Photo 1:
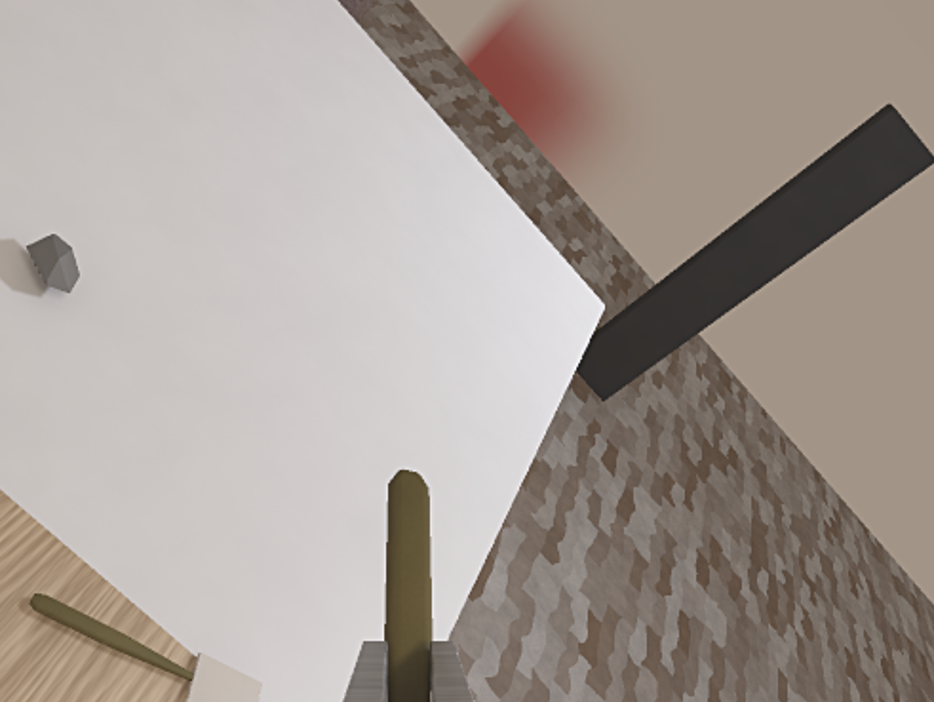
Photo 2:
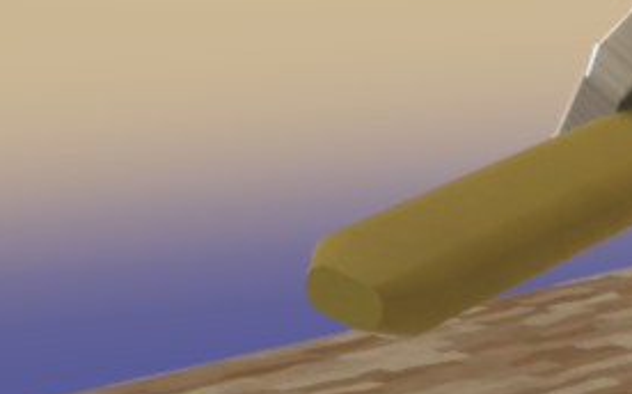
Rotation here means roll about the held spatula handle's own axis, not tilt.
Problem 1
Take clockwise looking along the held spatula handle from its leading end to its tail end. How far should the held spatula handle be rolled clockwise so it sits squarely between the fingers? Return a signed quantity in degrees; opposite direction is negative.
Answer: 18
